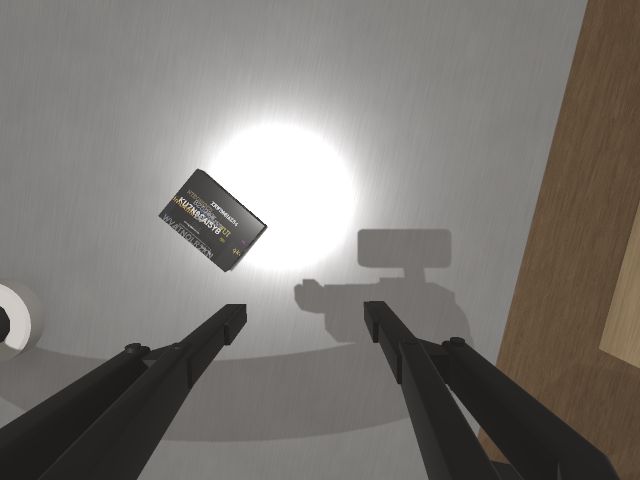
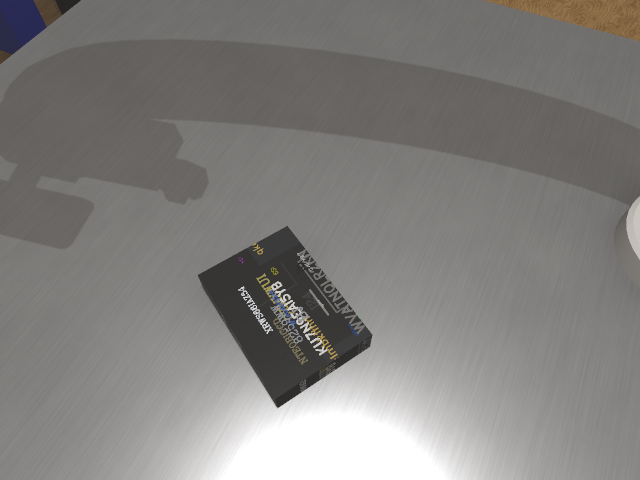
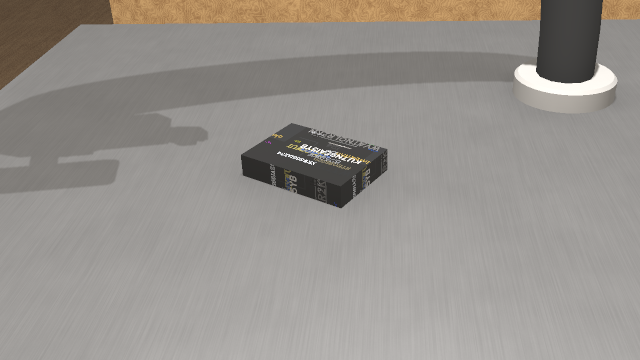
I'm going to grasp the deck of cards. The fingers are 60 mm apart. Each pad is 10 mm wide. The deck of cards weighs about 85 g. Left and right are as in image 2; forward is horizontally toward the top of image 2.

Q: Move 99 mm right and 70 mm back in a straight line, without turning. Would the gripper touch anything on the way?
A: No.
